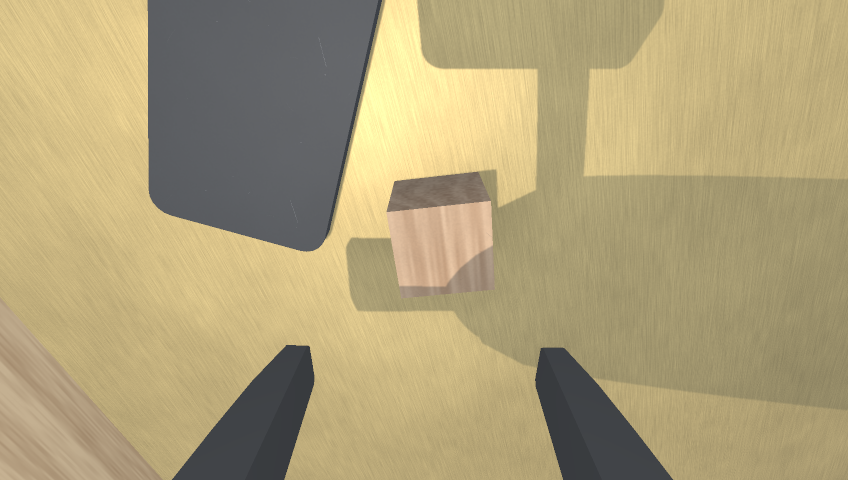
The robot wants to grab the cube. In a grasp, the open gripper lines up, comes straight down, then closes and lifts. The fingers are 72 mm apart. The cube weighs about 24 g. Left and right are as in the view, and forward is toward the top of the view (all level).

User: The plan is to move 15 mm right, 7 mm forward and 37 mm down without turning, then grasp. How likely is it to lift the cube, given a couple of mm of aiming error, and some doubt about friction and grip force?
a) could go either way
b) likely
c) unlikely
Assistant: a

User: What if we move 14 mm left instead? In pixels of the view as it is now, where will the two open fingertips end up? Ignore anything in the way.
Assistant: [267, 361] and [492, 363]

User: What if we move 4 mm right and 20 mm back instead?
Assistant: [330, 406] and [540, 408]

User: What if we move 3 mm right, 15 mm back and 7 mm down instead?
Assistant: [332, 380] and [536, 382]
